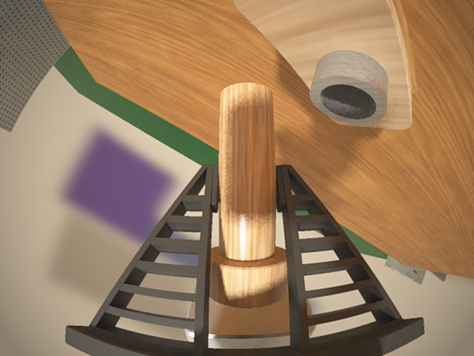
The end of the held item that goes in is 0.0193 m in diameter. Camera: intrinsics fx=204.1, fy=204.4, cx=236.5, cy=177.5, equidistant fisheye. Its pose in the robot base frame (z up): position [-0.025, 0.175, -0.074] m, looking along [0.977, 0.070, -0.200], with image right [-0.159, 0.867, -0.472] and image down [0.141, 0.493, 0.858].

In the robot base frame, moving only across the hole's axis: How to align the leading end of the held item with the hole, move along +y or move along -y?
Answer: +y

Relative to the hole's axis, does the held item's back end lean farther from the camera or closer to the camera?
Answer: Farther

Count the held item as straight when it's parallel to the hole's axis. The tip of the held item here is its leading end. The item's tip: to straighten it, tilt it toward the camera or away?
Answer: Away, by 3.0°.

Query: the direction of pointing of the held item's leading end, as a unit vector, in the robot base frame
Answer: [-0.06, -0.49, -0.87]

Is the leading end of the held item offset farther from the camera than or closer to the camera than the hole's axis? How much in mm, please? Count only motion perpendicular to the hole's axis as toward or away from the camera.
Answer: Farther, 9.4 mm

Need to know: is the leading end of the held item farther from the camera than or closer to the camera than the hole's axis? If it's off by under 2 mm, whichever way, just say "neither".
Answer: Farther

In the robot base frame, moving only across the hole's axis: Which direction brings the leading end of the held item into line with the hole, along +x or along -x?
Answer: -x
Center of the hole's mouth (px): [347, 103]
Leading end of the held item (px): [246, 95]
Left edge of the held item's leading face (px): [220, 97]
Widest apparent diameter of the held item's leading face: 52 px
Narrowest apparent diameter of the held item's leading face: 24 px
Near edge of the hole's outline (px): [359, 88]
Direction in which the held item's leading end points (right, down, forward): [0.00, -1.00, 0.08]
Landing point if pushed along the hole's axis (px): [251, 85]
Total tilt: 20.5°
